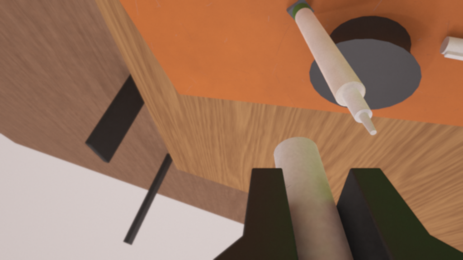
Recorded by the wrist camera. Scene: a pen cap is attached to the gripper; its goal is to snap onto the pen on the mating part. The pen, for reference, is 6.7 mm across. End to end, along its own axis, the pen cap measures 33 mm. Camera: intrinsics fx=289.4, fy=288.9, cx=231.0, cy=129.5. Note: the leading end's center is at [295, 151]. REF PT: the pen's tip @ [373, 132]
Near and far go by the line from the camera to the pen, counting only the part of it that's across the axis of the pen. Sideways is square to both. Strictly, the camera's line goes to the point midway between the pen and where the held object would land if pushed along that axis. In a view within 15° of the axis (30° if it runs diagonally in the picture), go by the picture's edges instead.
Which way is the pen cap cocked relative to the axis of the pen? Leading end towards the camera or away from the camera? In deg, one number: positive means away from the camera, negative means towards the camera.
-2.0

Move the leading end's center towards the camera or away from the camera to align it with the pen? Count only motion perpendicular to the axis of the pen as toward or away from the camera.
Away

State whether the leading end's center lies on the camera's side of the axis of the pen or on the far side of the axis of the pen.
Camera's side

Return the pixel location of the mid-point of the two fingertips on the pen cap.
[307, 203]

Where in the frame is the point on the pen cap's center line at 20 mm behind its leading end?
[313, 227]

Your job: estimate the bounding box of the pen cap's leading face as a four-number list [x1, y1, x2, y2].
[273, 136, 317, 166]

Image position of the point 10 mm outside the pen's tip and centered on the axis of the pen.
[385, 153]

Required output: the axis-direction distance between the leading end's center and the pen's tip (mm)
23.1 mm

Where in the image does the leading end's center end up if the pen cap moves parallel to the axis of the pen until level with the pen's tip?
[282, 99]
